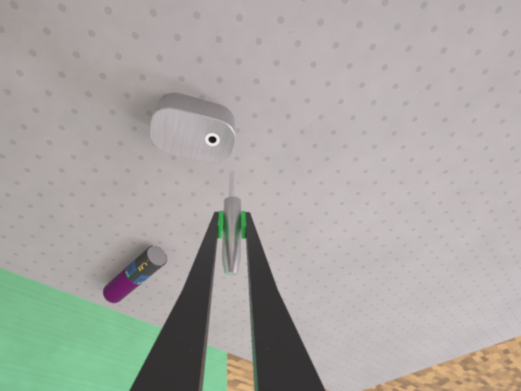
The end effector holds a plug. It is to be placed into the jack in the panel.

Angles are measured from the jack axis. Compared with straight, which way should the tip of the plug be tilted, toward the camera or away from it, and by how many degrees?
Away from the camera, 20°
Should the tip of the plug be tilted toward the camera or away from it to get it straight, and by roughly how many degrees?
Away from the camera, 20°
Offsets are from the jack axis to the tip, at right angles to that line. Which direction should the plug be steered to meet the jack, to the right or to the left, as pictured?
It should be steered to the left.
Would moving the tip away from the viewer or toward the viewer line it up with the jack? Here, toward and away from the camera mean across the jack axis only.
toward
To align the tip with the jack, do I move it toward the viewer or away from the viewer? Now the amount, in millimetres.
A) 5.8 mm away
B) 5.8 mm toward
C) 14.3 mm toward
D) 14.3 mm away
C
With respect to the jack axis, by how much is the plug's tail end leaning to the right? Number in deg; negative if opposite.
-1
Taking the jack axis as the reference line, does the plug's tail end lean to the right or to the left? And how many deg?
1° left
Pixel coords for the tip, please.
[233, 171]
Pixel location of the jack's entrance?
[212, 139]
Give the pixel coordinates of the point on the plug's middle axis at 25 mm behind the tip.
[232, 213]
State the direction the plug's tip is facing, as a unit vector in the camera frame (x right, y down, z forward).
[-0.03, -0.87, 0.50]
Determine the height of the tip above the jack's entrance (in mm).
9.1
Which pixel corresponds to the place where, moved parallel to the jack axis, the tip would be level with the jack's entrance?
[232, 162]
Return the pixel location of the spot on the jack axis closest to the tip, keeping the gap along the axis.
[211, 148]
